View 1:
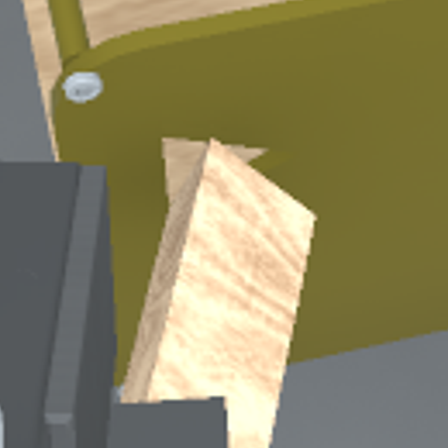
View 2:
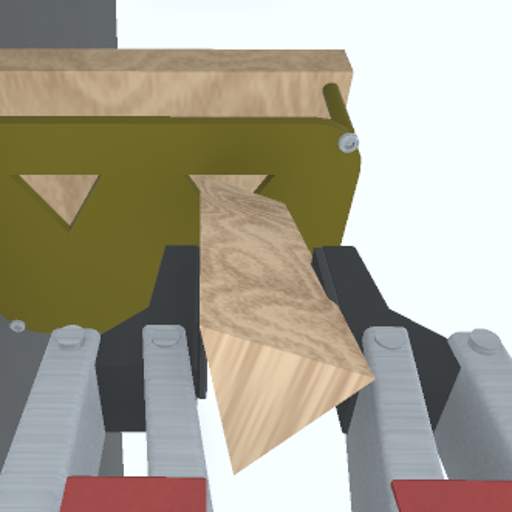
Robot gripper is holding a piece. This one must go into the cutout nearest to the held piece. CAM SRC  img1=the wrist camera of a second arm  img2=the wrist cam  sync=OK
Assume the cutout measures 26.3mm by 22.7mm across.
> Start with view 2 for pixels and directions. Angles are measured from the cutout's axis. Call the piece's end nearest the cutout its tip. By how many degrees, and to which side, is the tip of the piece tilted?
2° to the left
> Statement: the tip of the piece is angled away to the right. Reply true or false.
false
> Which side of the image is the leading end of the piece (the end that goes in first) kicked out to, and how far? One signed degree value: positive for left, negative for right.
2°
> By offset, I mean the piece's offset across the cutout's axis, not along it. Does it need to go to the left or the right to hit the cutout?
left
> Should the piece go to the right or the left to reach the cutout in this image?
The left
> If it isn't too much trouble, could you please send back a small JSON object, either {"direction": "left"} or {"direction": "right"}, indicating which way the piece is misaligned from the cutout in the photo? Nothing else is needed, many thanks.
{"direction": "right"}
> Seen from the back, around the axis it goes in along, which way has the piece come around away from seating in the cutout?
Clockwise
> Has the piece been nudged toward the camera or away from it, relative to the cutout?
Away from it
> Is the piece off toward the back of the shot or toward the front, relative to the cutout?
Toward the back
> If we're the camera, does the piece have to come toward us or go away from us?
toward us
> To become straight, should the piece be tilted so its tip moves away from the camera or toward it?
It should be tilted so its tip moves toward the camera.
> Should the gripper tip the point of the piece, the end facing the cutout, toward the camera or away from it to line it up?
Toward the camera
